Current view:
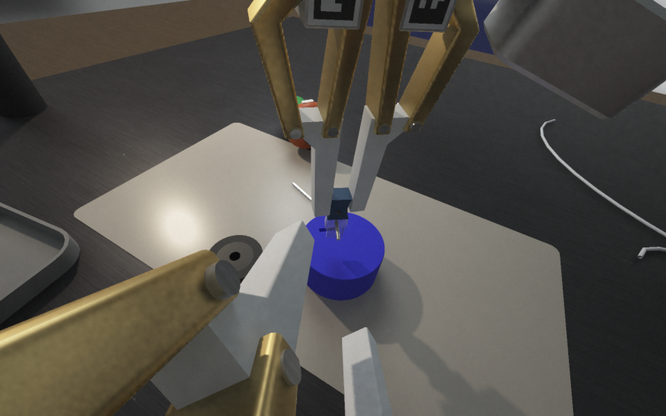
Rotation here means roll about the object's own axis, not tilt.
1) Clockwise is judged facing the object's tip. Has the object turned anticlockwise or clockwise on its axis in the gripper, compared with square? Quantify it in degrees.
anticlockwise, 8.6°

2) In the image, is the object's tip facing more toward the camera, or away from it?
away

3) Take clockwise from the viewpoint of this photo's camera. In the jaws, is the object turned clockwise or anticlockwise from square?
clockwise

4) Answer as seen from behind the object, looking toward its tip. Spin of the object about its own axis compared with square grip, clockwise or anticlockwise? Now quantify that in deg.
clockwise, 8.6°
